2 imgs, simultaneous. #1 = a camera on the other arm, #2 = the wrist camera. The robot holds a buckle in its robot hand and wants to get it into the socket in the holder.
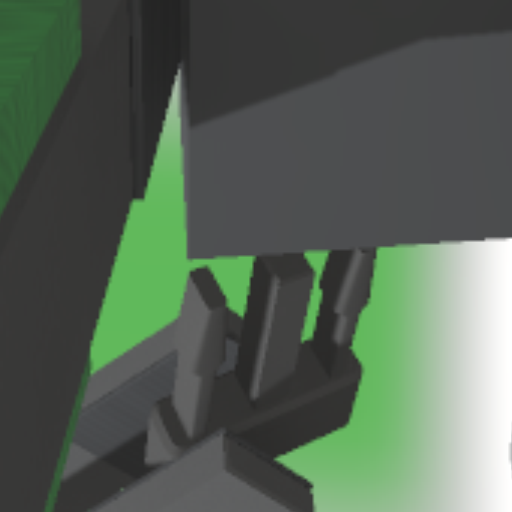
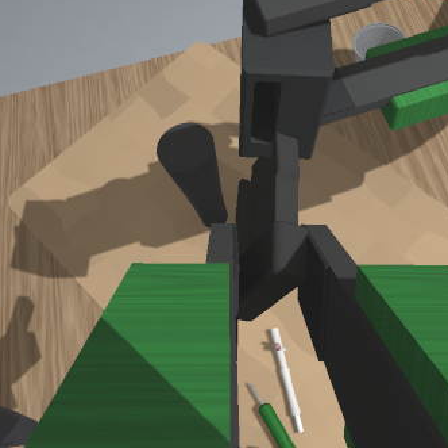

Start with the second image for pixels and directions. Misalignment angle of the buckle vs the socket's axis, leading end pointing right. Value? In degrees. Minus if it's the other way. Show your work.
Leading end at [266, 163]
30 mm back along its center line: [263, 251]
If it were straight, that would be at [267, 254]
The difference has a component of 3.2 px left
At about 3.67 px/mm, that's 3.2 / 3.67 = 0.9 mm
Its back end leans asin(0.9 / 30) = 2° that way, so its leading end points right
Answer: 2
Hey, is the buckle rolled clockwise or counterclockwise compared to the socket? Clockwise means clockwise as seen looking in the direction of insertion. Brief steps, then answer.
Across its leading end, its midline runs from [256, 159] to [276, 166]
Matched to the socket, that would run from [254, 162] to [277, 163]
So it's rolled about 22° clockwise
Answer: Clockwise
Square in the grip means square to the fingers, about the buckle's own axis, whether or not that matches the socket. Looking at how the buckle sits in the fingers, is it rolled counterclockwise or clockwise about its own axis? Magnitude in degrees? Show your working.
Across its leading end, its midline runs from [256, 159] to [276, 166]
Square in the fingers, that would run from [254, 162] to [277, 163]
So it's rolled about 22° clockwise
Answer: Clockwise, 22°
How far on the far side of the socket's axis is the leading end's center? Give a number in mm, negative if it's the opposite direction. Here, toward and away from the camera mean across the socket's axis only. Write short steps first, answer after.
The second image: leading end at [266, 163], socket at [264, 115]
The first image: leading end at [286, 259], socket at [336, 138]
Let g be the gap along the axis, d the offset away from the second image's camera, and s the offset to the right in the second image
s ≈ 0.4 mm
In the second image it looks 14.0 mm out along the axis: 0.78 g + 0.63 d = 14.0
In the first image it looks -5.3 mm across the axis (right is positive): 0.99 d + 0.15 s = -5.3
Solving: g = 22.3 mm, d = -5.4 mm
Answer: -5.4
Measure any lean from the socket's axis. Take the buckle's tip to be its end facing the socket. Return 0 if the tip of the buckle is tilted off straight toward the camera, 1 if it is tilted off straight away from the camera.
1
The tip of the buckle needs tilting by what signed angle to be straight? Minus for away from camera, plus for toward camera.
+4°
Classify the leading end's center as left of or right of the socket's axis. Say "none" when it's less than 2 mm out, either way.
none
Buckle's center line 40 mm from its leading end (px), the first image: [253, 424]
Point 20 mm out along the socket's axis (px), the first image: [325, 244]
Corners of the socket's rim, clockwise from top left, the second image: [254, 81], [282, 82], [273, 144], [250, 143]
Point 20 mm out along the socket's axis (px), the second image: [265, 166]
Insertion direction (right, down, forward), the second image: [0.00, -0.90, 0.45]
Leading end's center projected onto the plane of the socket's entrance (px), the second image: [265, 104]
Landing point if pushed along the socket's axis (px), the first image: [295, 140]
